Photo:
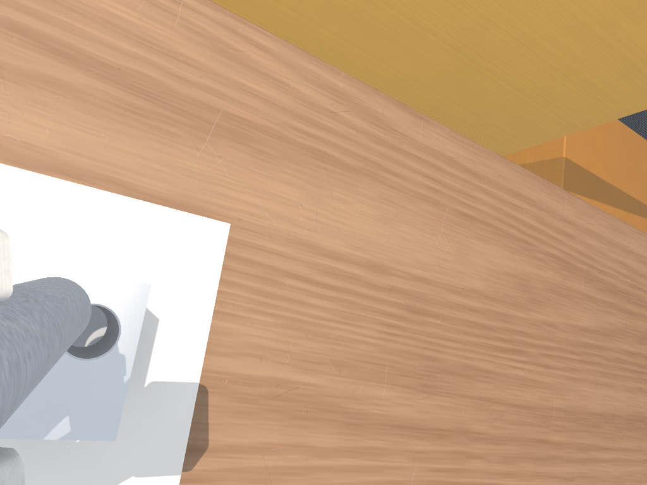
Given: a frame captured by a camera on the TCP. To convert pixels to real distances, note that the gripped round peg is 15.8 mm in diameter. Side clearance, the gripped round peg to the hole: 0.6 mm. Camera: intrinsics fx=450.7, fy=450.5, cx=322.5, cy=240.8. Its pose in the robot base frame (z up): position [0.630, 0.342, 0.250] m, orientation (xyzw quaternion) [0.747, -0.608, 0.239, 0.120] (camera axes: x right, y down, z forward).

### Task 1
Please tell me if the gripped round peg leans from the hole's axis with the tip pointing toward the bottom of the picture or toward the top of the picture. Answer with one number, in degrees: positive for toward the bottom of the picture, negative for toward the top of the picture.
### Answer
-5.5

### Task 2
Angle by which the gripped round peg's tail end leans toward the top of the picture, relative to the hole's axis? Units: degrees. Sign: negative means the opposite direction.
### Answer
-5.5

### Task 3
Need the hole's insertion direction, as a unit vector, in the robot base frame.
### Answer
[0.00, 0.00, -1.00]

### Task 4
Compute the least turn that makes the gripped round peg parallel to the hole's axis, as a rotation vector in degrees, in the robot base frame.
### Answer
[8, 7, 0]

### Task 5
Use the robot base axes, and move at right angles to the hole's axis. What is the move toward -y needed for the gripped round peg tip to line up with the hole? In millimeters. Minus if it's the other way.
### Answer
11.6

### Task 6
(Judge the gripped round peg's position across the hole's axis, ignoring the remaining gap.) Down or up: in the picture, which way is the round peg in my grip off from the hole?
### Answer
up

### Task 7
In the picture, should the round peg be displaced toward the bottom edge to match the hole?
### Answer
Yes

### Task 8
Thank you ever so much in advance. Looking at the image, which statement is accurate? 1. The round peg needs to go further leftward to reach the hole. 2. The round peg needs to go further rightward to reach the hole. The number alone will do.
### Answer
2

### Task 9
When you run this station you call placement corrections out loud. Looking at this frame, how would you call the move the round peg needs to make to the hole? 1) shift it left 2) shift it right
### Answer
2

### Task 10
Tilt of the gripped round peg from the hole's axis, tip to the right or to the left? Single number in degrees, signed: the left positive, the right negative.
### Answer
-9.0

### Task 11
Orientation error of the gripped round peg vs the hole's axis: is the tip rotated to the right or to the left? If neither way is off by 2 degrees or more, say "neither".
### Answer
Right
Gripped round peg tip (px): [52, 311]
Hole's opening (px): [90, 331]
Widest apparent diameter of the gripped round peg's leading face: 81 px
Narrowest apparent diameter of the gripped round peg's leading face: 69 px
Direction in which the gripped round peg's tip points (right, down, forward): [-0.36, 0.03, 0.93]
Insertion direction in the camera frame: [-0.50, 0.11, 0.86]
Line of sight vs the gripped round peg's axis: 11.6 degrees
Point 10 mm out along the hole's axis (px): [92, 333]

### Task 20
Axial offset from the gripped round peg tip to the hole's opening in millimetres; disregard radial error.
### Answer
Hard to tell from nearly end-on: about 31 to 48 mm. A side view would settle it.
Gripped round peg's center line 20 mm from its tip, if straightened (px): [51, 313]
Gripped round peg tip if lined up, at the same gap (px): [101, 343]
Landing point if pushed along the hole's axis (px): [54, 308]
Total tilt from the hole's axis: 10.5 degrees
